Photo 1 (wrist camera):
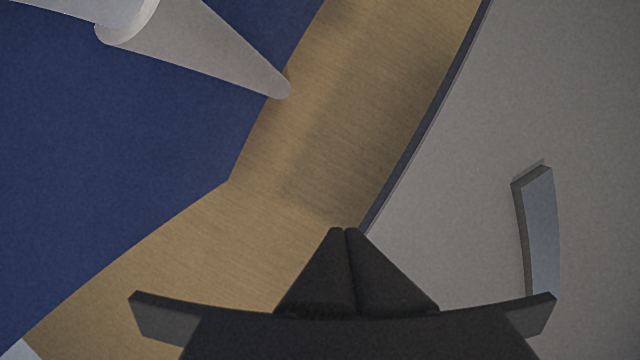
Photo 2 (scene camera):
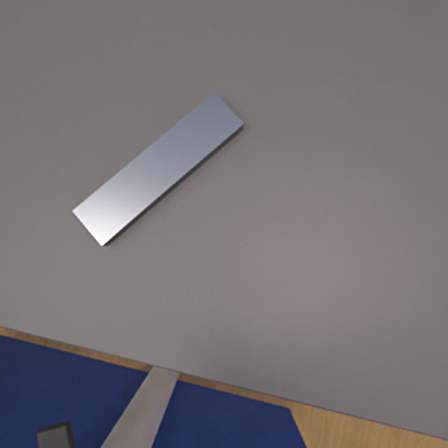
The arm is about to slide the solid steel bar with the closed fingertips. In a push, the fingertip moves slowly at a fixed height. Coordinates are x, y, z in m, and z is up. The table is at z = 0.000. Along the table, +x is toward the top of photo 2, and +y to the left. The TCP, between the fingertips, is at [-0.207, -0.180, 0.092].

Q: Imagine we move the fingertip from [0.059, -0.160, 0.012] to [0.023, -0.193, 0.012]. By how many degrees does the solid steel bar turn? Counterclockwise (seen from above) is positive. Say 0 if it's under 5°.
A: 0
